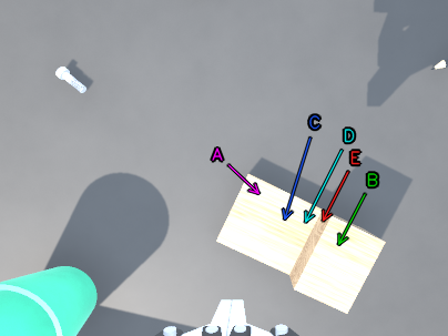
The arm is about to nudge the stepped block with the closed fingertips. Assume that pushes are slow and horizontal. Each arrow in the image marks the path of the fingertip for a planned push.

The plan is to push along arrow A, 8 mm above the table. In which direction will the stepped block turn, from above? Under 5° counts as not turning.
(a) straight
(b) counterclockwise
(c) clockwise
a
